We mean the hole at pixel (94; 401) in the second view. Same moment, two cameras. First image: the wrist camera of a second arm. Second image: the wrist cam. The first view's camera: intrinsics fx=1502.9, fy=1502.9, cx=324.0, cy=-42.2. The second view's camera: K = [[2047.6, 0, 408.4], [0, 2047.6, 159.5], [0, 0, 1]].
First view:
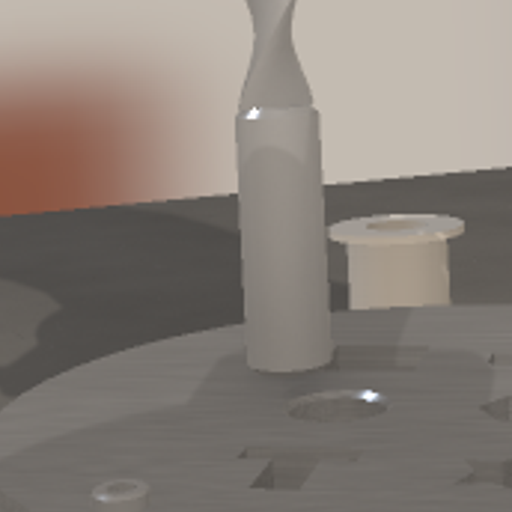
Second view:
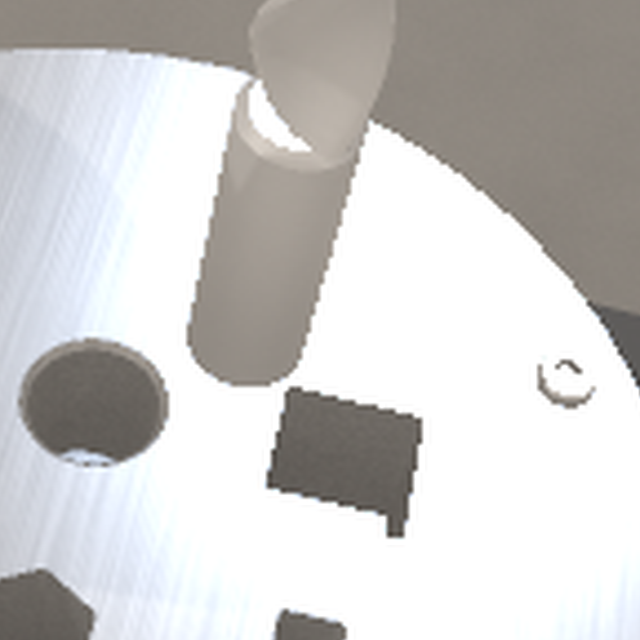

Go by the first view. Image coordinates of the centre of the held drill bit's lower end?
(290, 369)

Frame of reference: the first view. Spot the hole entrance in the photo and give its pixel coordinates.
(337, 405)

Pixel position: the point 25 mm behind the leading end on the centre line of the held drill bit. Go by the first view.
(281, 196)

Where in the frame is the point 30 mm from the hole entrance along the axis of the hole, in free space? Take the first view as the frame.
(325, 182)

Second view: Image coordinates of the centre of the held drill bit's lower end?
(244, 344)

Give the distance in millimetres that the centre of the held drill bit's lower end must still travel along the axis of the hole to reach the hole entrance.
1.5 mm

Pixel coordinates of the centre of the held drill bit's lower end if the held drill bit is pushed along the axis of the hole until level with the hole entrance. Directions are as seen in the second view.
(242, 352)

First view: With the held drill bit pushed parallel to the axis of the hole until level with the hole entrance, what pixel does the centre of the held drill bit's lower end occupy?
(290, 379)

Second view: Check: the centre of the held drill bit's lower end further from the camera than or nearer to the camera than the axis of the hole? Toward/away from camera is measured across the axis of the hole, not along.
further

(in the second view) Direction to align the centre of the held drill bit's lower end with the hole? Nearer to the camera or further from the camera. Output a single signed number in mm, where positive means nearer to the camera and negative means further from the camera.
9.1
